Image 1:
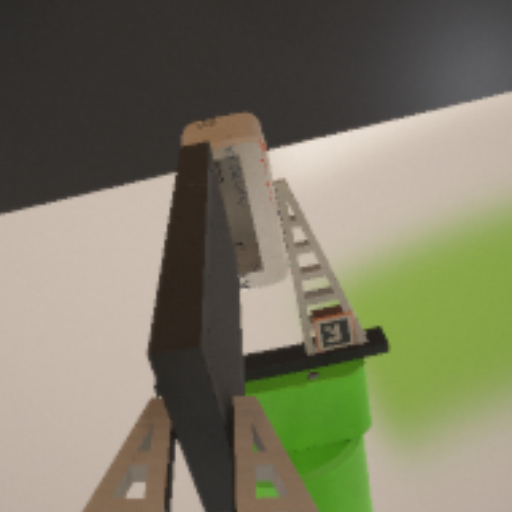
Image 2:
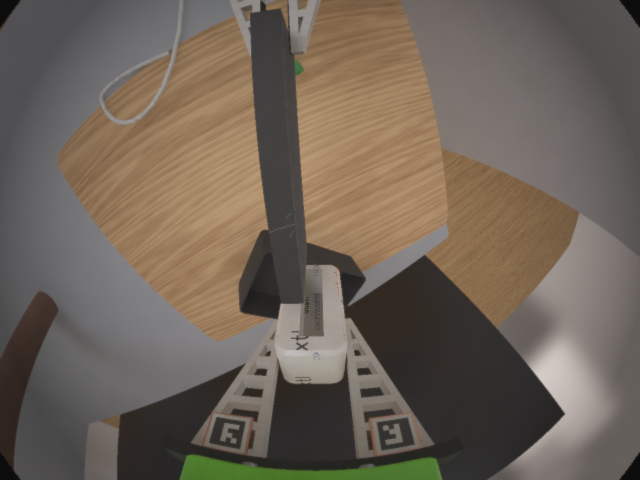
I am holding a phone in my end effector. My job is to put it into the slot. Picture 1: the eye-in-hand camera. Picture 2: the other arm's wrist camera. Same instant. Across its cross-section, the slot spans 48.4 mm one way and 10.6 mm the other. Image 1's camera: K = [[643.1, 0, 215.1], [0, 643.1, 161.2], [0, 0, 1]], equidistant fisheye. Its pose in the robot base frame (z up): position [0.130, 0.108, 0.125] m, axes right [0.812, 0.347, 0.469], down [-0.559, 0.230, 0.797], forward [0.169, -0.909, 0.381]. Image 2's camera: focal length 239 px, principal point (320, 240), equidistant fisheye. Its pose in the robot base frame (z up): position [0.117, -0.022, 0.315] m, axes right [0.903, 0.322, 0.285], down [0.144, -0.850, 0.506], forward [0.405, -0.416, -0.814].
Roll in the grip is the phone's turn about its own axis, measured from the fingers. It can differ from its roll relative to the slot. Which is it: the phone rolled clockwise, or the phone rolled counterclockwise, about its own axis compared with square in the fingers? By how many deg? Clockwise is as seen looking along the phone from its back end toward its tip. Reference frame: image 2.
counterclockwise, 11°
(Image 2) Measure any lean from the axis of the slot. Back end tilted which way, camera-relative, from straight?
Away from the camera.
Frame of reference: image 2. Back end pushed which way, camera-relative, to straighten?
Toward the camera.
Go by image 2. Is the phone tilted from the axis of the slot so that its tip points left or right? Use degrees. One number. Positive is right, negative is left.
1
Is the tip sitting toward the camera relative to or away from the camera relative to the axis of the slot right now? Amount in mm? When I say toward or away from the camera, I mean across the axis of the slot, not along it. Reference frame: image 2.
away, 11.2 mm
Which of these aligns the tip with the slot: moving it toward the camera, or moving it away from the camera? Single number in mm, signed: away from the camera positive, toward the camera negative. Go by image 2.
-11.2
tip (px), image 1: (210, 207)
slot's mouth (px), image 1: (237, 218)
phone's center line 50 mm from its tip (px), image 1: (208, 282)
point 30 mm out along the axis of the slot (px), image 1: (243, 260)
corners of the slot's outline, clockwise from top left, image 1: (209, 160), (239, 154), (263, 270), (236, 275)
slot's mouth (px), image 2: (312, 297)
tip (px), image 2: (296, 272)
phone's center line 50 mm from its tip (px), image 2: (285, 175)
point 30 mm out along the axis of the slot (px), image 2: (309, 246)
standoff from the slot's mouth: 8.2 mm
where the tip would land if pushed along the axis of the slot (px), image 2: (297, 284)
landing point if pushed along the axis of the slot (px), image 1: (210, 197)
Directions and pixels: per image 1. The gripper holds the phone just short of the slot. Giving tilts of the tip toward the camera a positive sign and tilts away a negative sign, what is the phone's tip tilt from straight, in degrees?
-2°
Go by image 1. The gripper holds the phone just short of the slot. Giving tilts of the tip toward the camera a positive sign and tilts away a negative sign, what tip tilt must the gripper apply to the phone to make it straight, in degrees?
+2°
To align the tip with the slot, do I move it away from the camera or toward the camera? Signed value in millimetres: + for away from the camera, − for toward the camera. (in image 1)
9.4
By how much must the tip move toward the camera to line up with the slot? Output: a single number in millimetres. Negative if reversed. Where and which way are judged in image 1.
-9.4
